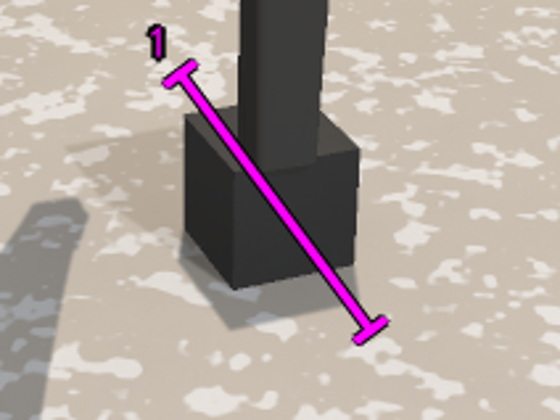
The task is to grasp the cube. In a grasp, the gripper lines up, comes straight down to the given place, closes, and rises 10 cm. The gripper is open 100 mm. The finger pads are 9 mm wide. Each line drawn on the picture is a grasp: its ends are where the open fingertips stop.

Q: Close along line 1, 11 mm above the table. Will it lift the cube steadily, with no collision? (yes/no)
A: yes
